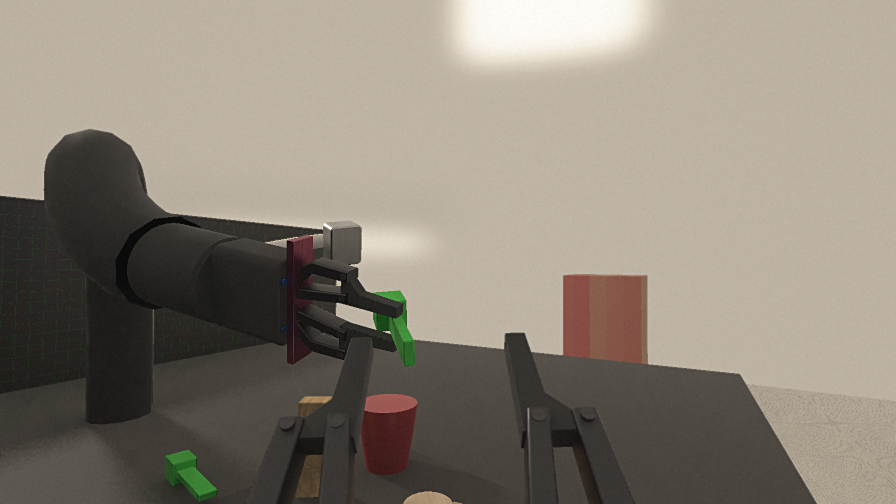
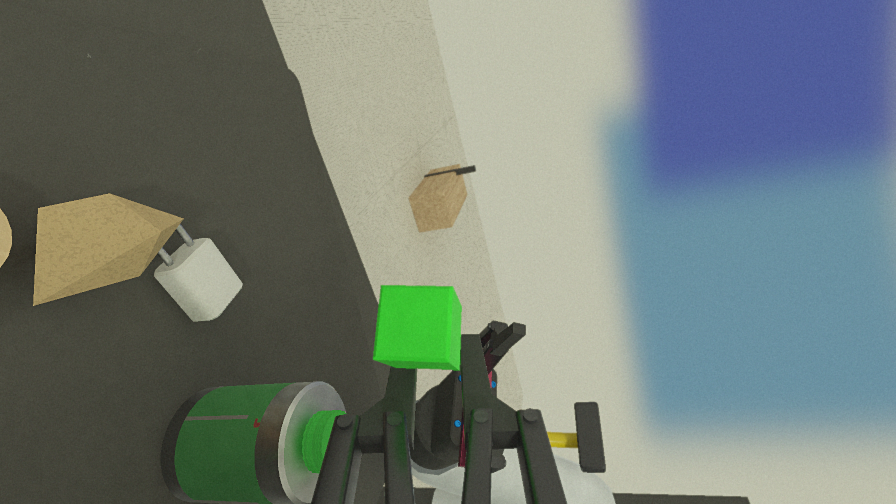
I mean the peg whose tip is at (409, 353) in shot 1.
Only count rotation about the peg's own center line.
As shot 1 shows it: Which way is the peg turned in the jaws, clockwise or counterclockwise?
counterclockwise

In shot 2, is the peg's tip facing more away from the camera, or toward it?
away

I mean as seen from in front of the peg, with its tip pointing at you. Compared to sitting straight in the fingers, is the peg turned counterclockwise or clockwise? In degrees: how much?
counterclockwise, 5°
